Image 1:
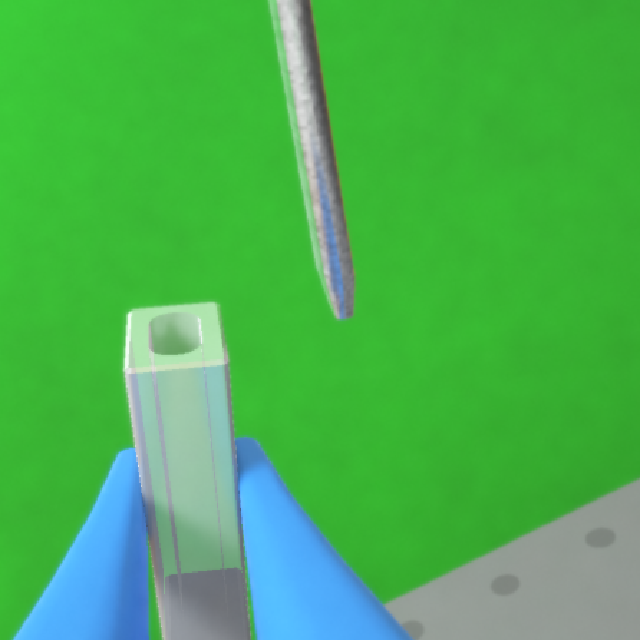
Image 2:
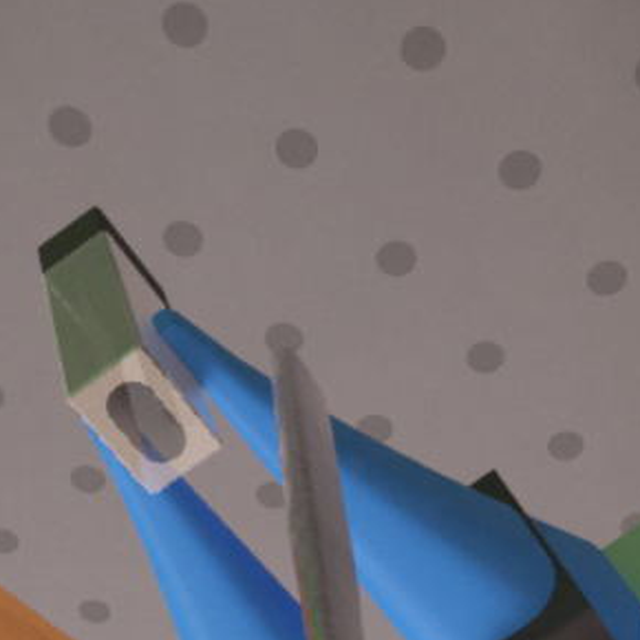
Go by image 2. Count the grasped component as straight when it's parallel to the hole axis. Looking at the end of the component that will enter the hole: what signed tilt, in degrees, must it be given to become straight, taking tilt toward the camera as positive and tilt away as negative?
3°
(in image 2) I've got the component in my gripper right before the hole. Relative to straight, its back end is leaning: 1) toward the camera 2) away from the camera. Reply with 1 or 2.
1
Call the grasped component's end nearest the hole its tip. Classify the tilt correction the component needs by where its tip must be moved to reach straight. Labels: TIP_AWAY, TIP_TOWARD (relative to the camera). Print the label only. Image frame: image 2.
TIP_TOWARD
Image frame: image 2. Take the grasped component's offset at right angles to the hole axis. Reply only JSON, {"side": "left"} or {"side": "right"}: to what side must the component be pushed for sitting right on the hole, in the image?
{"side": "left"}
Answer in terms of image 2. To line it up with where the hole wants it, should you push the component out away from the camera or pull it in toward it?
Push out
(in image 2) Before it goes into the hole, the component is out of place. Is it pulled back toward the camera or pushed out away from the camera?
Pulled back
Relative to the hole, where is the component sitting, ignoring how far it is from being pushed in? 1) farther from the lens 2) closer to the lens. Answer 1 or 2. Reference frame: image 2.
2
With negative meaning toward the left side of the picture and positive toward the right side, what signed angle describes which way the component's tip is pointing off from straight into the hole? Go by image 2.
+9°
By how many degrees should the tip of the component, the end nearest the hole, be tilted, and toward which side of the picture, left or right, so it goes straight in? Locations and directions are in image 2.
9° to the left
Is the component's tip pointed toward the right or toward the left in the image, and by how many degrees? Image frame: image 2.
Toward the right, 9°
